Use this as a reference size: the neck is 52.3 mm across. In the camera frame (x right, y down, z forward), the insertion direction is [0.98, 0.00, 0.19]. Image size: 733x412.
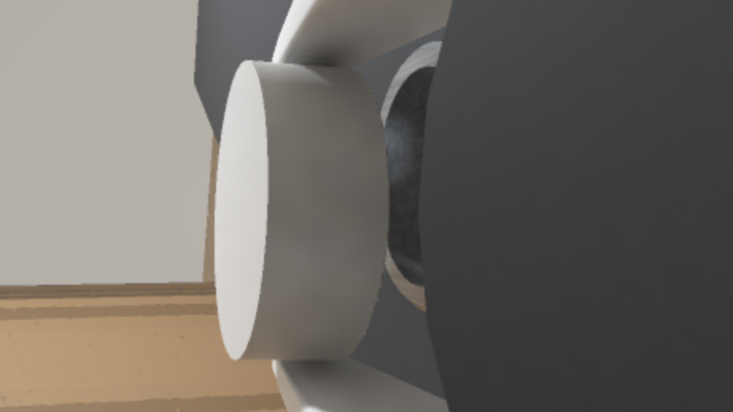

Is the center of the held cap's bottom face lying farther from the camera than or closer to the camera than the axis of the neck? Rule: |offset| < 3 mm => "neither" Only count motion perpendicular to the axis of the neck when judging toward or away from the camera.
Farther
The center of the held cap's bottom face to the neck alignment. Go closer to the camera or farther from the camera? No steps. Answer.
Closer
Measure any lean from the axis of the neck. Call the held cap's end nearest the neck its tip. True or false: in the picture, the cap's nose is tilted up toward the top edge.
False
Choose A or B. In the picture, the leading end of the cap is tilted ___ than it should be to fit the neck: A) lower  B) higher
A
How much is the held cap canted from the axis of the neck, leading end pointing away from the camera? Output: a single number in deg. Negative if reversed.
-0.8
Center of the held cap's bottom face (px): (335, 214)
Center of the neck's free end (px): (419, 177)
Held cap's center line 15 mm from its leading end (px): (262, 211)
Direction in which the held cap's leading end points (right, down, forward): [0.98, 0.04, 0.17]
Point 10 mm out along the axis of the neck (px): (370, 177)
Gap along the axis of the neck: 15 mm
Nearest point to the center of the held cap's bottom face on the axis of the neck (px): (345, 176)
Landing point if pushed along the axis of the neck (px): (406, 214)
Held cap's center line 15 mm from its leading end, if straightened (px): (262, 214)
